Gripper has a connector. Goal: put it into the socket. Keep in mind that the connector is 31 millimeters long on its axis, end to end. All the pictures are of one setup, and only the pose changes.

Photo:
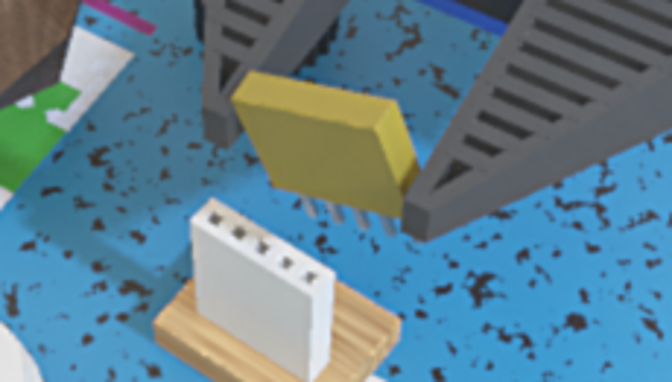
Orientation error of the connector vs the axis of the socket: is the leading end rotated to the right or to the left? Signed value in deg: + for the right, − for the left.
19
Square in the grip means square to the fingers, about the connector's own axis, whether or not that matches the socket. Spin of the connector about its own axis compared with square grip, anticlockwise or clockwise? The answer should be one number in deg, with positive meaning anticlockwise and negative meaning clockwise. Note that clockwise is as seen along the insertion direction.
1
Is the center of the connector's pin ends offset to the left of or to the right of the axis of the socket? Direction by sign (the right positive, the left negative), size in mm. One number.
18
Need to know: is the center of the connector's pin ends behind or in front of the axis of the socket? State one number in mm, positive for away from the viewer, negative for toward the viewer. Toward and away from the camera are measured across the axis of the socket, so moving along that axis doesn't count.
-5

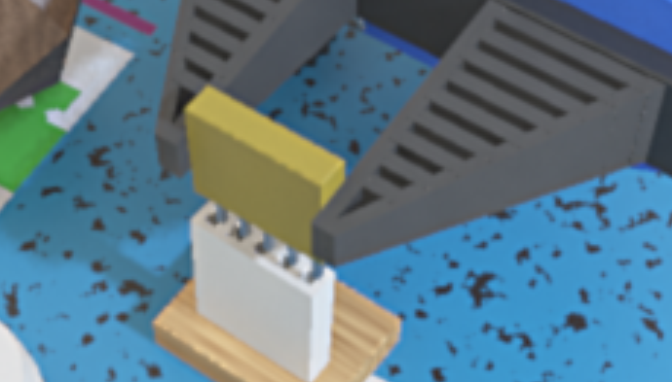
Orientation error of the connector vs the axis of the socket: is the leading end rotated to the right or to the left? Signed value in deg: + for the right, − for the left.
2
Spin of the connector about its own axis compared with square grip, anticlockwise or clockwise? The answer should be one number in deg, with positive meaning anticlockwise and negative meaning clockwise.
0
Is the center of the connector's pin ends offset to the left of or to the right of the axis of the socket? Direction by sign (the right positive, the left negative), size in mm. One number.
1
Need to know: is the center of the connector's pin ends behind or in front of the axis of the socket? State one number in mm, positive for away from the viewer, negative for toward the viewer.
-2

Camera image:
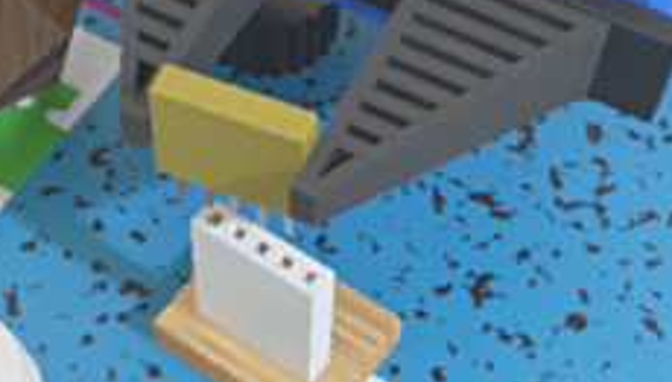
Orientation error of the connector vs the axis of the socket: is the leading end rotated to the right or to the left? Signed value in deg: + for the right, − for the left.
0
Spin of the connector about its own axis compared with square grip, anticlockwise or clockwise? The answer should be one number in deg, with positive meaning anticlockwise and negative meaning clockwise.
5
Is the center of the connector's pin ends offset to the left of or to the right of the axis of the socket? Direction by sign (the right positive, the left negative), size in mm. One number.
-4
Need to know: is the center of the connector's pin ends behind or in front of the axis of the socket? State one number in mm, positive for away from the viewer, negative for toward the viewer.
5

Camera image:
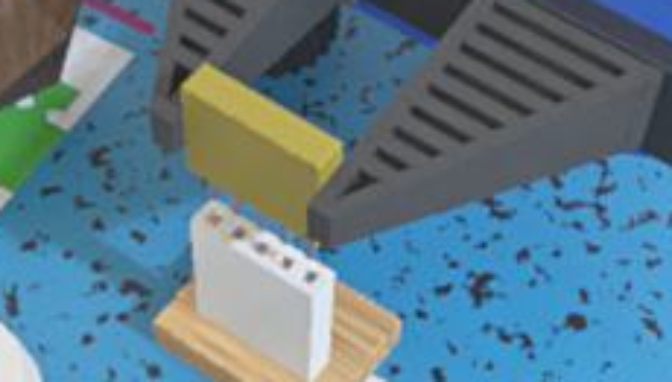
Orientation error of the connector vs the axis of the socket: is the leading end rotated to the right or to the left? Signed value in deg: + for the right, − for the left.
0
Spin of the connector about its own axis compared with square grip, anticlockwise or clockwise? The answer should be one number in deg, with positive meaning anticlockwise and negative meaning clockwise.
0
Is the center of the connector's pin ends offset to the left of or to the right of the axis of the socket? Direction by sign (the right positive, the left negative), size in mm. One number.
0
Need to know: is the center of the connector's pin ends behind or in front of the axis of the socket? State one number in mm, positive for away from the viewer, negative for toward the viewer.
0

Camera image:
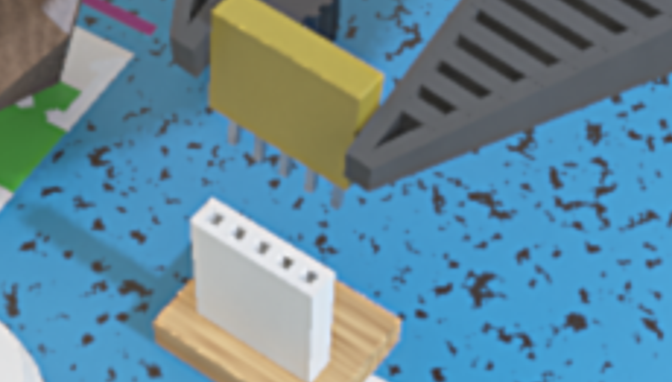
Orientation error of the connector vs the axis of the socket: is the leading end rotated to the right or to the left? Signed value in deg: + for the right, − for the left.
-3
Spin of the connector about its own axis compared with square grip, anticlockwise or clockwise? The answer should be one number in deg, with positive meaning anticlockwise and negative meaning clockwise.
-1
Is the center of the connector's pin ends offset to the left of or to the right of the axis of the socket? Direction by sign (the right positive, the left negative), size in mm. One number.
4
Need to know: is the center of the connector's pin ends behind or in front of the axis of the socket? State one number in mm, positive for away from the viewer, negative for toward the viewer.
-2

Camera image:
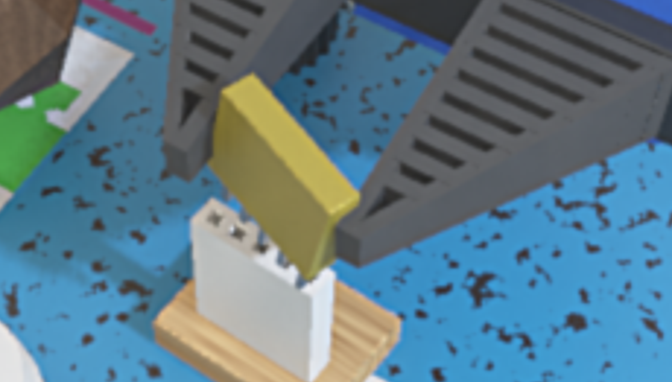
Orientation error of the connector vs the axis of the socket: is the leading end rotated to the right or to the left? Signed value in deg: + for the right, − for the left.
-8
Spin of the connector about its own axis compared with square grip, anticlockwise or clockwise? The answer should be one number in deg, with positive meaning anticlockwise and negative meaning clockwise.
-20
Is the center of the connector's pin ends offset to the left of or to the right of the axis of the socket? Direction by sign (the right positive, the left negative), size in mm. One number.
0
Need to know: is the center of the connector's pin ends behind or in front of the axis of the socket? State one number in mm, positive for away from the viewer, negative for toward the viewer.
-4

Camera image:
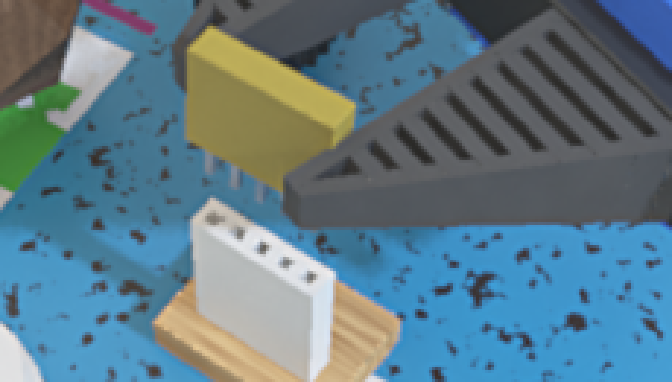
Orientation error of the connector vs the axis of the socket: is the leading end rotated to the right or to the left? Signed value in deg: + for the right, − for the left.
-3
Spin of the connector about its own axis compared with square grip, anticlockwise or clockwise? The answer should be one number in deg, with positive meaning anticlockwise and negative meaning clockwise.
22
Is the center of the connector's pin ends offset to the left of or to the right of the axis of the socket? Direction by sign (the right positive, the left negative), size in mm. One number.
0
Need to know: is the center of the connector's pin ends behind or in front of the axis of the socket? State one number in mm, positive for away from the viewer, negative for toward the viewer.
0

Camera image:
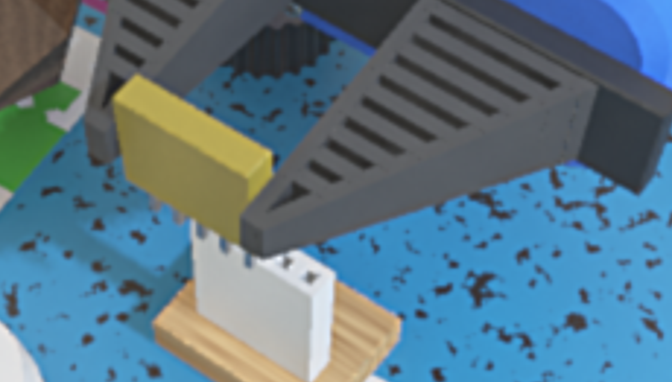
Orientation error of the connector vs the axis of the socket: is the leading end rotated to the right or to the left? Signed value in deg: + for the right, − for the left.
1
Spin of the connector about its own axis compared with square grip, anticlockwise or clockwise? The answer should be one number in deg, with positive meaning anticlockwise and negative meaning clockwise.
0
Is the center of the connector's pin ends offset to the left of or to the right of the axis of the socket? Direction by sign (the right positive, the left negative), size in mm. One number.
-10
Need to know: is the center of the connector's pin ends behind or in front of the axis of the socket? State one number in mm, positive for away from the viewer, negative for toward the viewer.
-1
